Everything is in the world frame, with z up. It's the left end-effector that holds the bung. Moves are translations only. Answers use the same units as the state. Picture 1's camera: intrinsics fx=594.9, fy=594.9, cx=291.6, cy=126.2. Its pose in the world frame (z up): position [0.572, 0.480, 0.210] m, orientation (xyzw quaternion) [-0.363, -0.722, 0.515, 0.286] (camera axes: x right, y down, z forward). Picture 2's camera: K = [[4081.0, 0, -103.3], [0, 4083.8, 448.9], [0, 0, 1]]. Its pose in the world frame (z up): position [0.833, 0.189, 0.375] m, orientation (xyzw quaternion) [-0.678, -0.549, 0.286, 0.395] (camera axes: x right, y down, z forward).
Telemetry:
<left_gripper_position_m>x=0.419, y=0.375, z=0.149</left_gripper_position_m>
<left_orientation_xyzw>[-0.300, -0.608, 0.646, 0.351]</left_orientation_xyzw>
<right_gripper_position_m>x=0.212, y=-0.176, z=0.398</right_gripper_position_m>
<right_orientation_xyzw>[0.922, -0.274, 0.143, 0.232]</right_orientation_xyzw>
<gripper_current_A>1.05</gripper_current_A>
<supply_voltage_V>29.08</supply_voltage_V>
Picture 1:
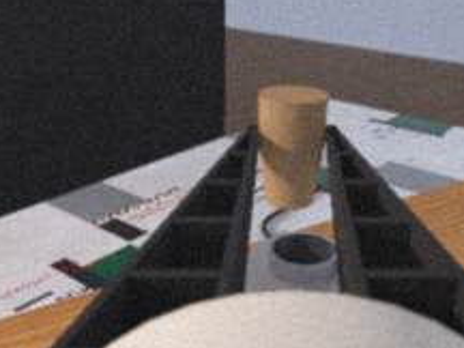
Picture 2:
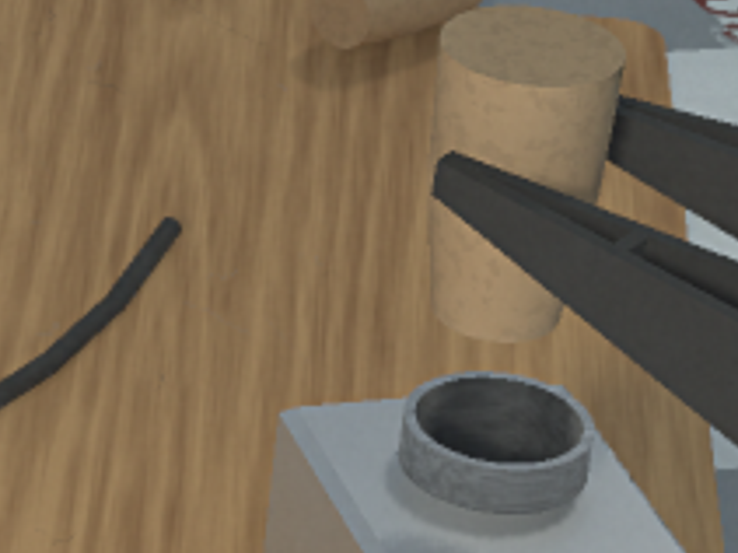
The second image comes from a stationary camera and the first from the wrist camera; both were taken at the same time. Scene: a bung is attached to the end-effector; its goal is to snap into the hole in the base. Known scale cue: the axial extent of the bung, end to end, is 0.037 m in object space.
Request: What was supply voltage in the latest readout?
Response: 29.08 V
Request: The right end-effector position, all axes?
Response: x=0.212, y=-0.176, z=0.398
